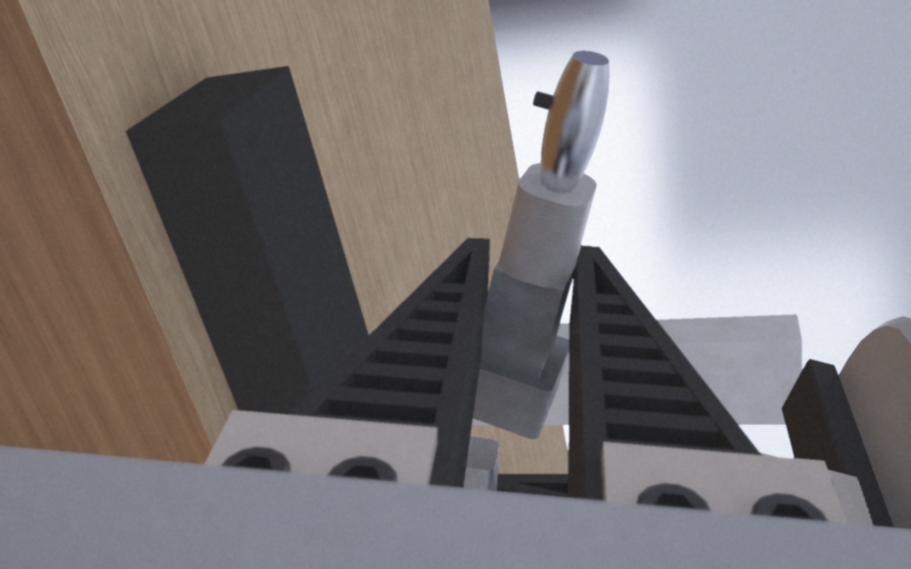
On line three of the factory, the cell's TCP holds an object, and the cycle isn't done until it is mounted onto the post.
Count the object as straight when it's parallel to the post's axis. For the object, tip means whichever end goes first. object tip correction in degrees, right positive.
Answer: 9
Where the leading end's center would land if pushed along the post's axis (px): (499, 452)
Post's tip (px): (474, 452)
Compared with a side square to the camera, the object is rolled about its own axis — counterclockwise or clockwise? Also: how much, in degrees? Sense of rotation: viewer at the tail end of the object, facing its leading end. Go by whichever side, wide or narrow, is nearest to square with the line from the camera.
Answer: Clockwise, 7 degrees
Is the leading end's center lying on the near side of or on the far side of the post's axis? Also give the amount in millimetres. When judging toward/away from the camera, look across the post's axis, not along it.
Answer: Far side, 0.3 mm
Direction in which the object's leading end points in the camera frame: [-0.17, 0.84, 0.51]
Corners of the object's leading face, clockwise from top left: (472, 358), (558, 387), (536, 443), (442, 409)
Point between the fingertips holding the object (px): (530, 280)
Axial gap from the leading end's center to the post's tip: 9.6 mm
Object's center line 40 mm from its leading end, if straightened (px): (519, 108)
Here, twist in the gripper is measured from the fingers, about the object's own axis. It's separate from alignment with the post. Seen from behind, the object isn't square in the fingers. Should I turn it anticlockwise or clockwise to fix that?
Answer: anticlockwise
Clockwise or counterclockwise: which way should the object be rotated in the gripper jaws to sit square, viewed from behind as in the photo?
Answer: Counterclockwise
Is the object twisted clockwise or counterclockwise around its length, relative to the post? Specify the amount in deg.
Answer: Clockwise, 7 degrees
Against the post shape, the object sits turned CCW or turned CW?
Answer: CW
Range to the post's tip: 12.1 cm
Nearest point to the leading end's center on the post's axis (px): (476, 398)
